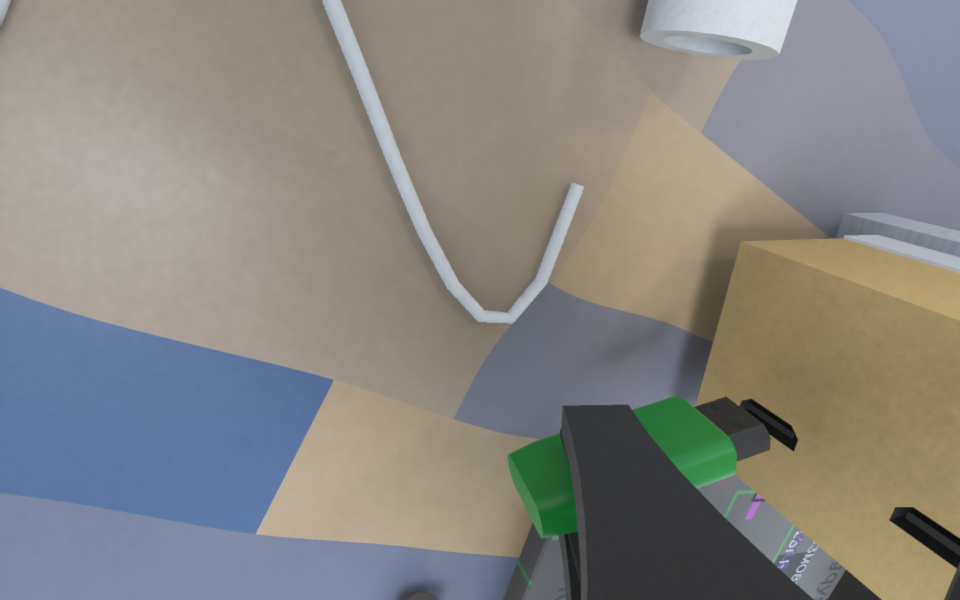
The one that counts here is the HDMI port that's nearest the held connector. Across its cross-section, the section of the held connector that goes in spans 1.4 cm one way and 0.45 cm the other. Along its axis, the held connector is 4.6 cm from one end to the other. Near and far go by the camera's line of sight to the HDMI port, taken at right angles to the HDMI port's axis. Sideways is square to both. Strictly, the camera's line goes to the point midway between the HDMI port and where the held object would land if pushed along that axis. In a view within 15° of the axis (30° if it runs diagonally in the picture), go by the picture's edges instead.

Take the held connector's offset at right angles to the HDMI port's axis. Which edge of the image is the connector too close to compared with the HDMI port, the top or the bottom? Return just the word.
top
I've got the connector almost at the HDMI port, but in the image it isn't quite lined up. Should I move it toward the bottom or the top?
bottom
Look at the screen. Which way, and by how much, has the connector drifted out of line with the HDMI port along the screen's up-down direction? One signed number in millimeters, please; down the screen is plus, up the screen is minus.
-1.3 mm
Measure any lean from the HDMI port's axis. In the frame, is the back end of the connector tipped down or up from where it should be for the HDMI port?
down
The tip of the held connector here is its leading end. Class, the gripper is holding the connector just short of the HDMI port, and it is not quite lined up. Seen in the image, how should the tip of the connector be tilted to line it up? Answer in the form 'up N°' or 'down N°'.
down 7°
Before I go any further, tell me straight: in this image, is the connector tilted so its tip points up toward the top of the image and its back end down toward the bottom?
Yes
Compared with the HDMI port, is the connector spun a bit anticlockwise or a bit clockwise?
anticlockwise
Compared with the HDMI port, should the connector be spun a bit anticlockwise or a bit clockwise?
clockwise
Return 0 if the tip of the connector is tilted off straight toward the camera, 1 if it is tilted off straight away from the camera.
0
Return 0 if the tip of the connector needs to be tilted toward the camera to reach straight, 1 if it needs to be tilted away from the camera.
1
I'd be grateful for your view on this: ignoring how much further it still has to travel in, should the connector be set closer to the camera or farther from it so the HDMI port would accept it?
farther
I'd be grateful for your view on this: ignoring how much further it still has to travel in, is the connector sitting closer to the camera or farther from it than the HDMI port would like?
closer
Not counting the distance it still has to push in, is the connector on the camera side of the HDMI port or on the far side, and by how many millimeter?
On the camera side, 4.1 mm.
